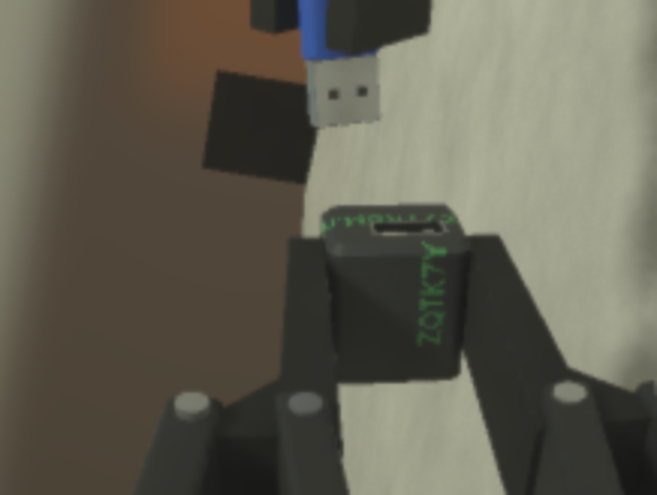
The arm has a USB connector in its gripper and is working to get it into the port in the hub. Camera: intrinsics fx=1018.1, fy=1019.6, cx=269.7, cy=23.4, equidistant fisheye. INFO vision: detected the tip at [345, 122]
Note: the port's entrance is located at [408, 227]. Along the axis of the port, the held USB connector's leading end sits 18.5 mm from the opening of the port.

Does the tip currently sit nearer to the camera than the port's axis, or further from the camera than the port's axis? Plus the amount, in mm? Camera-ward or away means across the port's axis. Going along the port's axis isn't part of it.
Further, 3.5 mm

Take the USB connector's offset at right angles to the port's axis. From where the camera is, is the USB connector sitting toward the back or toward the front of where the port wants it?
back

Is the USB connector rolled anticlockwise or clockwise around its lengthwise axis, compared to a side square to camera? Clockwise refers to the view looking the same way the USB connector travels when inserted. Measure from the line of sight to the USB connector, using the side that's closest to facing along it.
Anticlockwise

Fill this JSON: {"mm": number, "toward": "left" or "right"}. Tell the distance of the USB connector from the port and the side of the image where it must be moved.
{"mm": 11.9, "toward": "right"}

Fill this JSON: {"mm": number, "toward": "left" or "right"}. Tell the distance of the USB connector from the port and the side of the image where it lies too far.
{"mm": 11.9, "toward": "left"}

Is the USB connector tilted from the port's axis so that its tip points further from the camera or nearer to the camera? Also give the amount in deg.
Nearer, 7°

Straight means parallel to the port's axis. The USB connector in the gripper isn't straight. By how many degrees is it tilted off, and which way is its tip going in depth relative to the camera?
7°, tip toward the camera

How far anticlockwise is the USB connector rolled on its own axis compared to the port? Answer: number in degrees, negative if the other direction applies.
13

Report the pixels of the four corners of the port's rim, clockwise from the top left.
[372, 222], [439, 221], [444, 232], [375, 234]

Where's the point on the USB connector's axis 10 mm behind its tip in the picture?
[342, 67]

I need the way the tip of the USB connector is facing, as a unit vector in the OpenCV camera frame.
[0.07, 0.99, 0.09]

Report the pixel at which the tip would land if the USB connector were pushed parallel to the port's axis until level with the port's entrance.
[343, 217]

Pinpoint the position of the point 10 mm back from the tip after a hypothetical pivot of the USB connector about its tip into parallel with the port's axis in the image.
[346, 68]
